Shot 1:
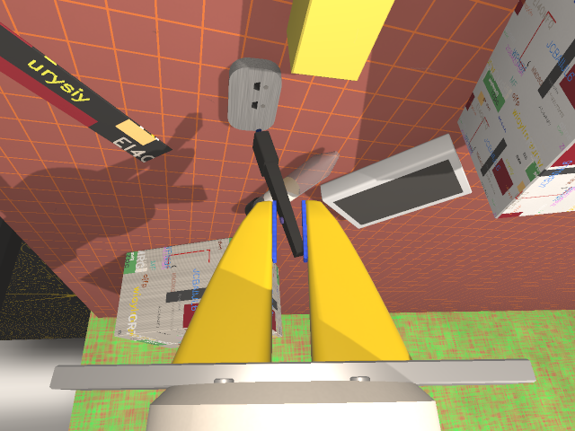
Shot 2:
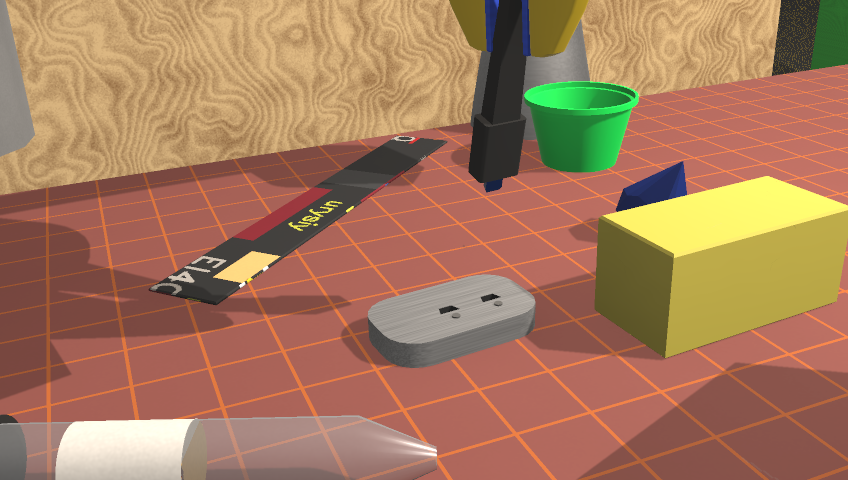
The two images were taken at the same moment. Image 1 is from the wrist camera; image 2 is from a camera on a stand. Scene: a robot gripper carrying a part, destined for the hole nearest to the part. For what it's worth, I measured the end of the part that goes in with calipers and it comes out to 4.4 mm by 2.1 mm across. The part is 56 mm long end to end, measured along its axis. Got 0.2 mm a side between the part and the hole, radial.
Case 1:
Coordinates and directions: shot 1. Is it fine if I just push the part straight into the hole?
Not yet. Swing the part's back end 13° left and 2° to the near side, pivoting on its tip. Move the part 0.5 mm right and 1.2 mm to the far side. Then push it straight in.
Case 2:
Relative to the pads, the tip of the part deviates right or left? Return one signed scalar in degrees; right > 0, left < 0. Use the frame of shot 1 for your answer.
-17
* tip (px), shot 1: (257, 131)
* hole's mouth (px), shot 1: (256, 86)
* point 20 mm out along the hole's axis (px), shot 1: (258, 119)
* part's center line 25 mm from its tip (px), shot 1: (274, 181)
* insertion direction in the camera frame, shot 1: [-0.07, -0.89, 0.46]
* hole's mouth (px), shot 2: (489, 297)
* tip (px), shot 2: (490, 189)
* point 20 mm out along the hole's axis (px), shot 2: (488, 221)
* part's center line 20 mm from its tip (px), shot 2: (501, 111)
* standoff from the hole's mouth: 27.6 mm
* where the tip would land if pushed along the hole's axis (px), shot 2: (491, 295)
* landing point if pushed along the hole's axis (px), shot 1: (255, 84)
